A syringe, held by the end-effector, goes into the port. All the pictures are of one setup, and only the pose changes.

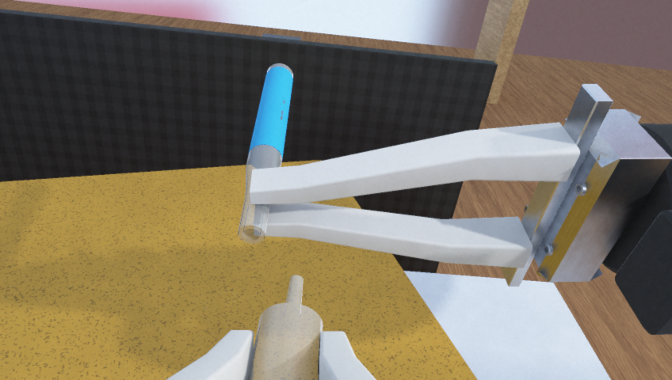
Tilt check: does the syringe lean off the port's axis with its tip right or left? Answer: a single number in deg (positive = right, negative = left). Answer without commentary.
3

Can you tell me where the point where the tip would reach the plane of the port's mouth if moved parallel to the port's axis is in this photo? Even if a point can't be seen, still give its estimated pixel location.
x=300, y=225

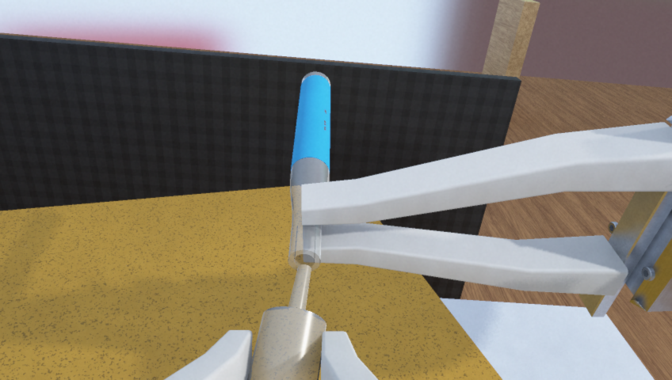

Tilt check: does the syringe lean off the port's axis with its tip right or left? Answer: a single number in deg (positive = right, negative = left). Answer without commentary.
6

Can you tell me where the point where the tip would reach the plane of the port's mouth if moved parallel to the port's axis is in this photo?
x=304, y=266

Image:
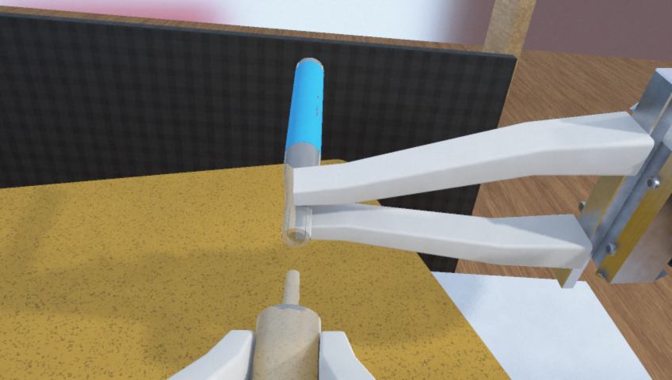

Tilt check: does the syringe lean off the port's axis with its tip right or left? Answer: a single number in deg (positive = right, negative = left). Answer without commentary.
0

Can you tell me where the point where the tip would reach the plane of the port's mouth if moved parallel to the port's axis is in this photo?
x=296, y=238
